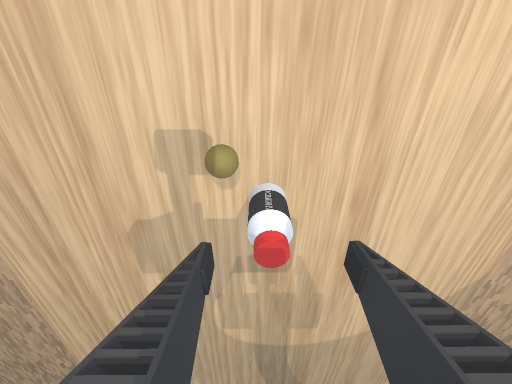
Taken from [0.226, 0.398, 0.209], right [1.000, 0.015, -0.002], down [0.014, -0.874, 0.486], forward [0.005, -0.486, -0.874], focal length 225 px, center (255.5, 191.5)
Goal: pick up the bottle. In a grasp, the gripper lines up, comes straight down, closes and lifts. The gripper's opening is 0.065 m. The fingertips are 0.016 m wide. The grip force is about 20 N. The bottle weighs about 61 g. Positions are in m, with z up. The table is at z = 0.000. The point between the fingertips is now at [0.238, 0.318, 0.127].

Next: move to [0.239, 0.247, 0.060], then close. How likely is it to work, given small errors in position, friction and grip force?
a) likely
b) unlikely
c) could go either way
b

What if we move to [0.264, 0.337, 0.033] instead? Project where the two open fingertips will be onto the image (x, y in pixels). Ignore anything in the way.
[263, 153] and [342, 152]

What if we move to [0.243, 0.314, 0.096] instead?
[229, 222] and [335, 221]

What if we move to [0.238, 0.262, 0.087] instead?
[227, 269] and [312, 268]

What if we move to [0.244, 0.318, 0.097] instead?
[231, 218] and [338, 217]

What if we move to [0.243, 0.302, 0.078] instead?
[234, 219] and [324, 218]

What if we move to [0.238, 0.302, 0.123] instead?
[216, 269] and [337, 268]

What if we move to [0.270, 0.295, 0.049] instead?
[269, 207] and [346, 206]

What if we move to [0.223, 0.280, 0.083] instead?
[207, 248] and [294, 247]
